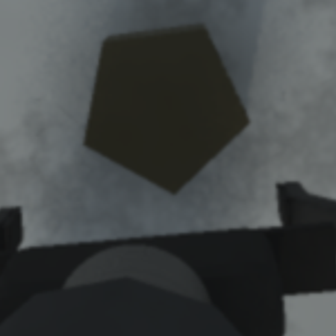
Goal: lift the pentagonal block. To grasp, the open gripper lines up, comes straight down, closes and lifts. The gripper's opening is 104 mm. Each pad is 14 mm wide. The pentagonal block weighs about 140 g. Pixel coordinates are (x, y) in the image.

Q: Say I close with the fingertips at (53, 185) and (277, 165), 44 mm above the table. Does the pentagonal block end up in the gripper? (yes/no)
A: no
